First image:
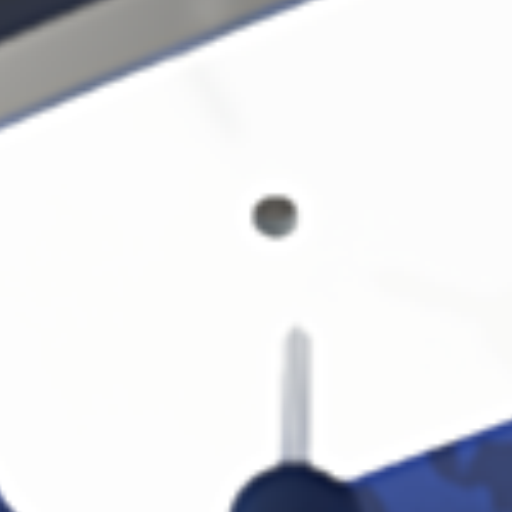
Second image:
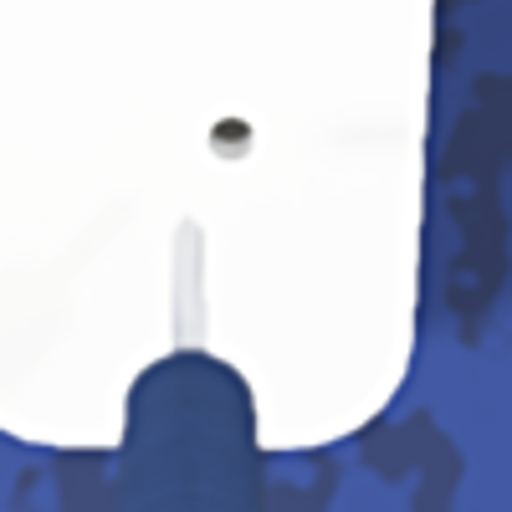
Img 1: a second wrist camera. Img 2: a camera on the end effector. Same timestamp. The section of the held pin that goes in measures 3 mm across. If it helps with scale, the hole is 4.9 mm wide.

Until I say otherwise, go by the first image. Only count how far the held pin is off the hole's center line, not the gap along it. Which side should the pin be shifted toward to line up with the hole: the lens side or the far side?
the lens side

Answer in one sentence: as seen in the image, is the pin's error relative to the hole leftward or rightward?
Its error is rightward.
